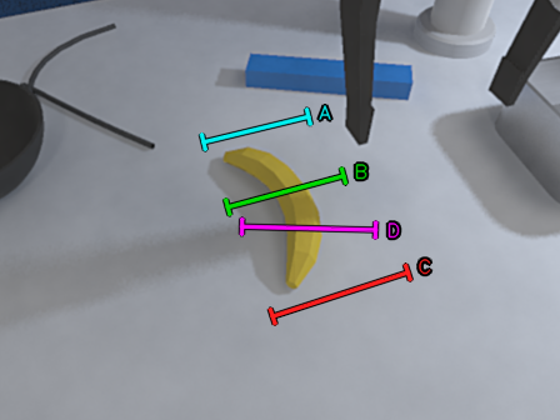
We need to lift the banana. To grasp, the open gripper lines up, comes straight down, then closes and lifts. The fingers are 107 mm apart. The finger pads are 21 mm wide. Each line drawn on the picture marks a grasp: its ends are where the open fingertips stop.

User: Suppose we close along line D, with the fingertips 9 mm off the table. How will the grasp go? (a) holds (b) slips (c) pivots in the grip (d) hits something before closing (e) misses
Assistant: a
